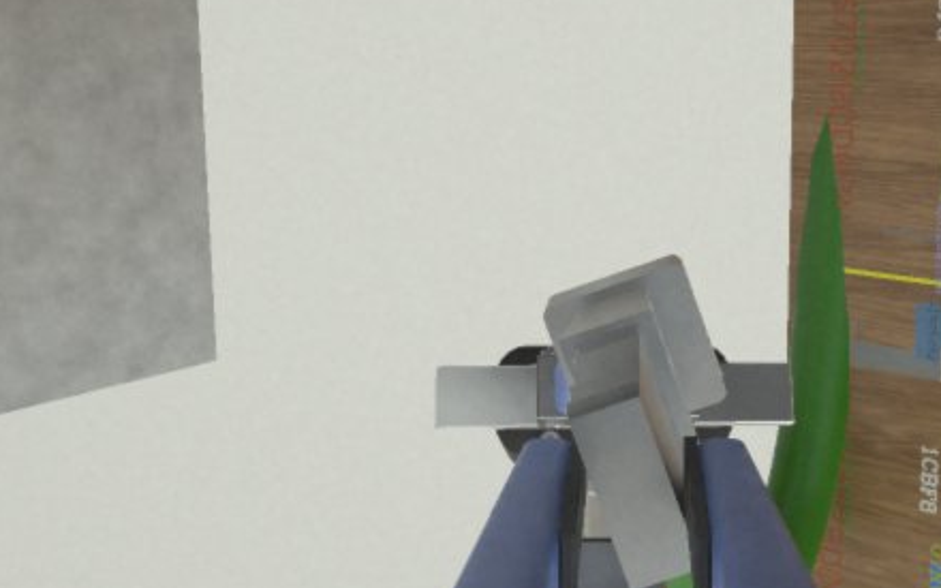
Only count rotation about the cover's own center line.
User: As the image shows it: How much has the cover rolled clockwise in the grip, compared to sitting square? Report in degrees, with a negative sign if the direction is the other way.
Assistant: -19

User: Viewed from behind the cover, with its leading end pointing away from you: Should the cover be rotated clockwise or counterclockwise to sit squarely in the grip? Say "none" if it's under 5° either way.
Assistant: clockwise
